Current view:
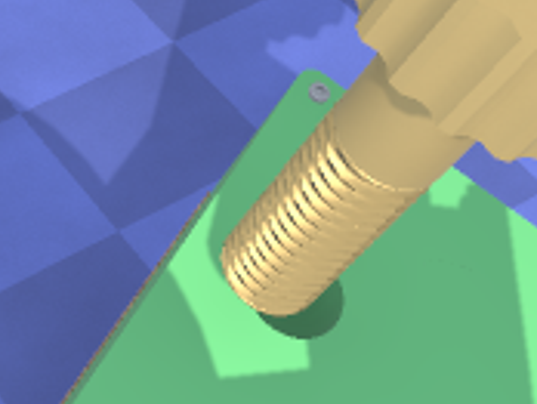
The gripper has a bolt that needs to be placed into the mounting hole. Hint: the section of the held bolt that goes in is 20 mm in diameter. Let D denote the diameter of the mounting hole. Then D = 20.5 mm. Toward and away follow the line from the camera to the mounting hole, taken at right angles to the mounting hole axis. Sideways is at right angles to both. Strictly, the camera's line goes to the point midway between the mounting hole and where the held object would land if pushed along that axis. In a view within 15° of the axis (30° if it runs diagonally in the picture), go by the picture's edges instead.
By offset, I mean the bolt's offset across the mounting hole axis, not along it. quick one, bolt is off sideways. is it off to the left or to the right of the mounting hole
to the left

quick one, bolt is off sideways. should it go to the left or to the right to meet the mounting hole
to the right

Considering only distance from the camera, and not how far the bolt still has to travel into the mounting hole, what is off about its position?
It is too close to the camera

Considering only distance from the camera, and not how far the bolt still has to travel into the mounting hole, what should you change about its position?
Move it farther from the camera
